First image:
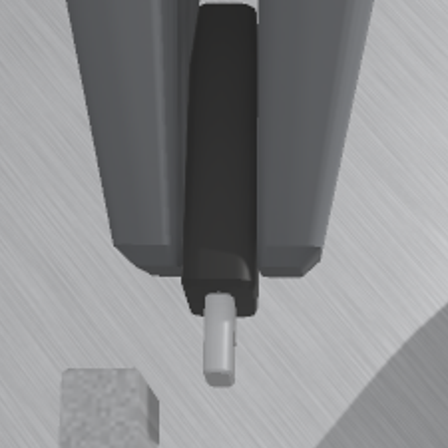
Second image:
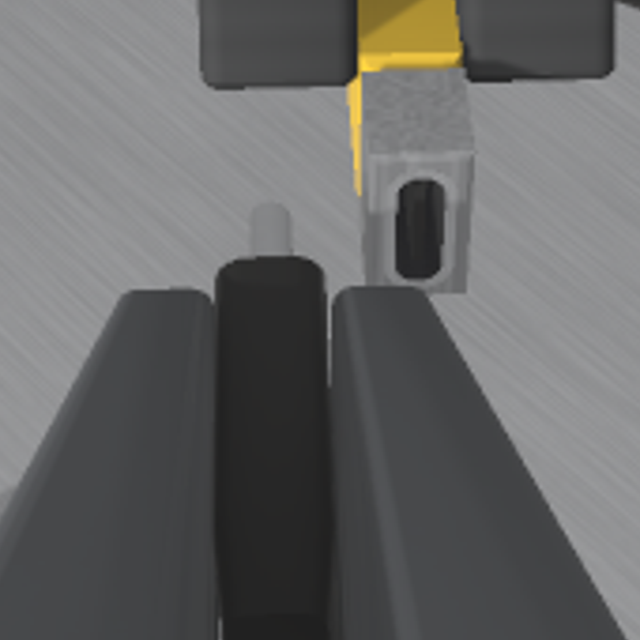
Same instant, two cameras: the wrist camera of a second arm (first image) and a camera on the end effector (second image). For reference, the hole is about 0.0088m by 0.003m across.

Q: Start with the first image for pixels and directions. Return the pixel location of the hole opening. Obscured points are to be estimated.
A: (113, 383)
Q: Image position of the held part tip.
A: (218, 380)
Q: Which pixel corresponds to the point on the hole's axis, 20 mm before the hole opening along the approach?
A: (120, 170)
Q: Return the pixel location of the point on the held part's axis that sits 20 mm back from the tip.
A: (224, 164)
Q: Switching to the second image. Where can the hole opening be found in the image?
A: (419, 230)
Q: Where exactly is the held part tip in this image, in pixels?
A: (272, 251)
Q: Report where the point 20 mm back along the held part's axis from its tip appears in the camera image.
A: (276, 489)
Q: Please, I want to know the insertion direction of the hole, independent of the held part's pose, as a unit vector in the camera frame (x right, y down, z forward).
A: [-0.07, -0.71, 0.71]
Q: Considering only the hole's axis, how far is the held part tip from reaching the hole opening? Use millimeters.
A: 0.4 mm
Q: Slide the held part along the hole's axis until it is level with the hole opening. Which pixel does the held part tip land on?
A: (272, 246)
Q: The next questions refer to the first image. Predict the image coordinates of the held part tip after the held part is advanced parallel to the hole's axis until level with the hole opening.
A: (218, 384)
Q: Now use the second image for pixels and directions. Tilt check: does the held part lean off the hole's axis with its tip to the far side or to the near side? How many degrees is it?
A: 3° to the far side
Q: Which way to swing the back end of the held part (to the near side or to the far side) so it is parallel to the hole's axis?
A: Far side
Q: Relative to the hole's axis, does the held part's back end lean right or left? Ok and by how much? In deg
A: 1° left
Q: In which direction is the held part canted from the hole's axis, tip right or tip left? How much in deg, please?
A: 1° right
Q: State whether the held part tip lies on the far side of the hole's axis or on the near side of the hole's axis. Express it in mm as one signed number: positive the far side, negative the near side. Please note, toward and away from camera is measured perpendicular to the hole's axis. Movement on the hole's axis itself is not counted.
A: +0.4
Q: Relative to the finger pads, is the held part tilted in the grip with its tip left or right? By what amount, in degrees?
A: 0°
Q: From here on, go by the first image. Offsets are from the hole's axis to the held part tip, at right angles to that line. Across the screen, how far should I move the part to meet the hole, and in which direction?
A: 9.1 mm to the left
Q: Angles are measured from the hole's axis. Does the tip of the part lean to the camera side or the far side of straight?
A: It leans to the far side, by 4°.
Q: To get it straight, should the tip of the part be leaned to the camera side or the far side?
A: Lean it 4° to the camera side.
